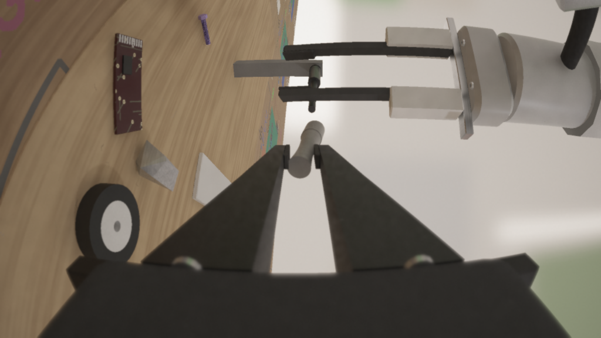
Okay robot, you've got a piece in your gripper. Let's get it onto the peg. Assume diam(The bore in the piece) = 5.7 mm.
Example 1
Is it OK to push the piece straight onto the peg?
Not yet. Swing the piece's back end 7 deg right and 6 deg farther from the camera, pivoting on its leading end. Shift the piece 3 mm left and 2 mm closer to the camera. Then guide it straight on.

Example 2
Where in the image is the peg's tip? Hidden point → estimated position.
(311, 109)

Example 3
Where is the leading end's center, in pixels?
(315, 129)

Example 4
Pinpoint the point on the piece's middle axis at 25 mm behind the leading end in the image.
(308, 144)

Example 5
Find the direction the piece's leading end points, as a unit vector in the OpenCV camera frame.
[0.18, -0.44, 0.88]

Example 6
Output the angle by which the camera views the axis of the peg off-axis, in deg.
22

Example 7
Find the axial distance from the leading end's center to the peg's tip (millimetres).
27

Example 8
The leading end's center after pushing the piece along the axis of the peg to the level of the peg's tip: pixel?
(315, 112)
